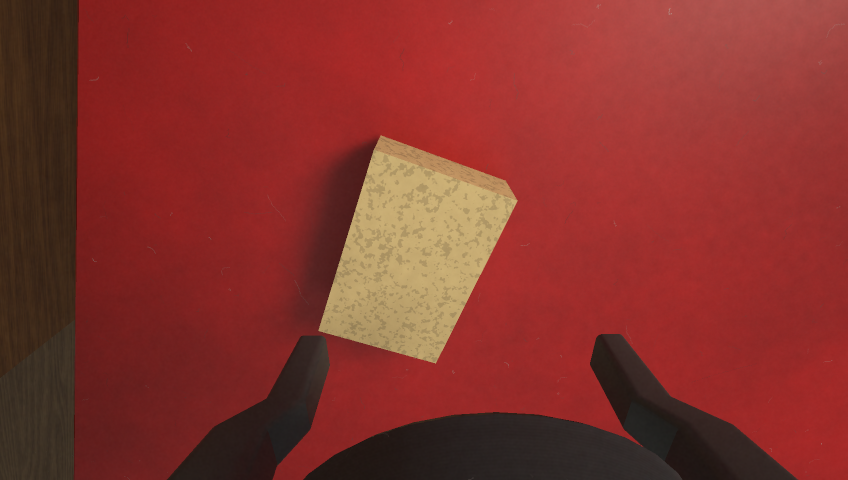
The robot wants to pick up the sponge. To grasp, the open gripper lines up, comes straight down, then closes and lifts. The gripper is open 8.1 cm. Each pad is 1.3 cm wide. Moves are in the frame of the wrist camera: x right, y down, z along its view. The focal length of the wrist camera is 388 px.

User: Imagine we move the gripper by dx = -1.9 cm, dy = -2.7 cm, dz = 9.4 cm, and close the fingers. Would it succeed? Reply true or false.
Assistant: true
